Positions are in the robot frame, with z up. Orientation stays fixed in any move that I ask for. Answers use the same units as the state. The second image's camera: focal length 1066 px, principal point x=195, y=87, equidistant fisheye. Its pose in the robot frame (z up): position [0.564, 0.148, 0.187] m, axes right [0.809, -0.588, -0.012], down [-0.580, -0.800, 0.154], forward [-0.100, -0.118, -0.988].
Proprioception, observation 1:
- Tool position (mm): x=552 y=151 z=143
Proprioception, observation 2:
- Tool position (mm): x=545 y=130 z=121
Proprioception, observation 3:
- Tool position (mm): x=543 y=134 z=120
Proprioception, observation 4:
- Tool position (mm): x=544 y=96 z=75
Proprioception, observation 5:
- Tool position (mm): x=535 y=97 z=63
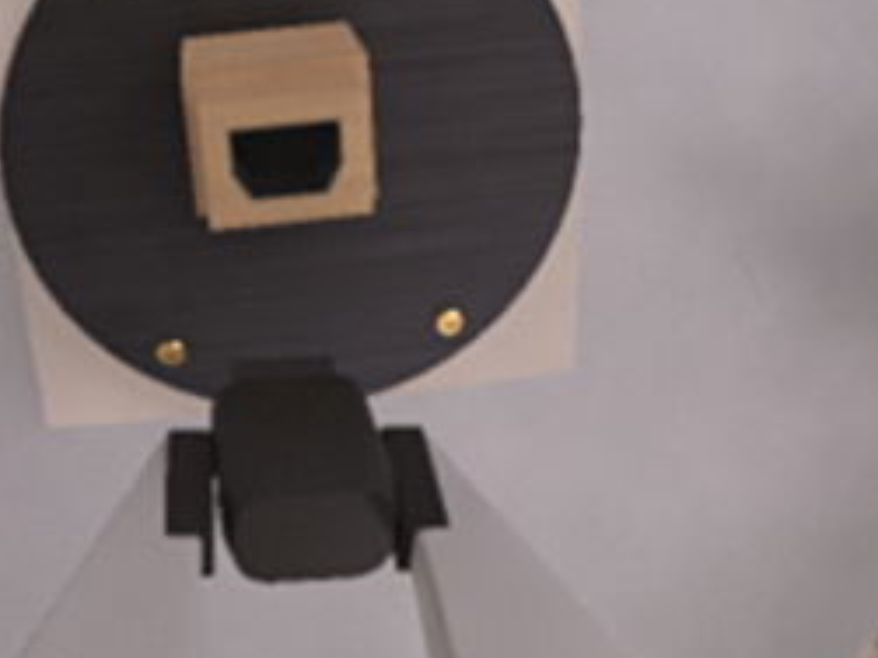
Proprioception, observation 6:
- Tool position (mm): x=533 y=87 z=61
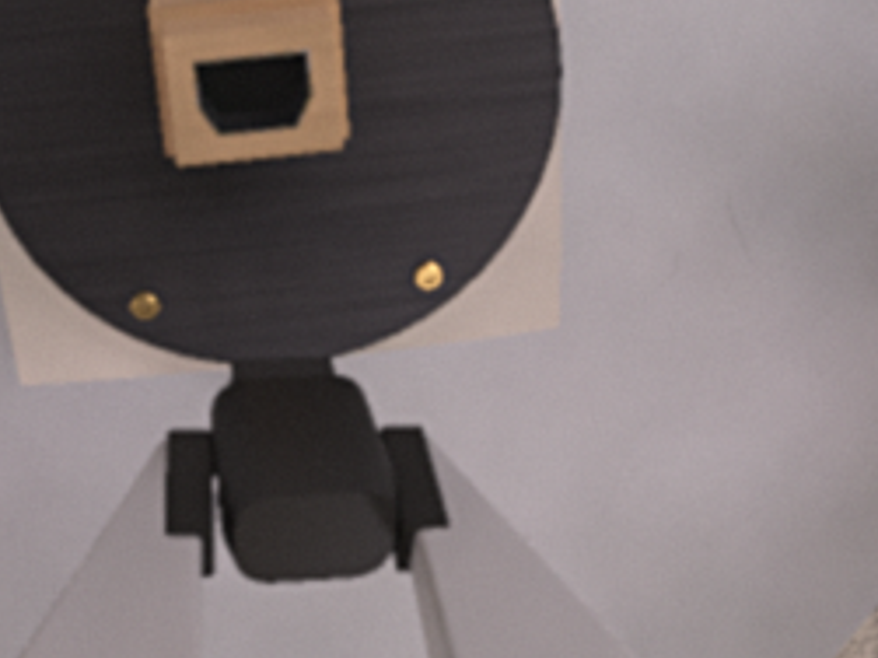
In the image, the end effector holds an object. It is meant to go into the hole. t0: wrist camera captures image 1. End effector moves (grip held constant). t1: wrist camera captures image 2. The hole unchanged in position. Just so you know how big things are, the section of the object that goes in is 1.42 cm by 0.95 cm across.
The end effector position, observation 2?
x=545 y=130 z=121

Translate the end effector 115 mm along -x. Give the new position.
x=418 y=87 z=61
